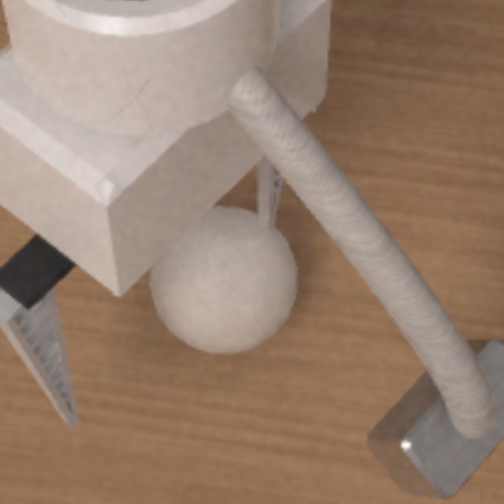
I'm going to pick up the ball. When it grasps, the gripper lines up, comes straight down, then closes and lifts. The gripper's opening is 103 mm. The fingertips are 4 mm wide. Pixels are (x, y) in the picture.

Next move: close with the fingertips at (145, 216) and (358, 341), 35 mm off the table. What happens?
It's held firmly, and lifts cleanly.
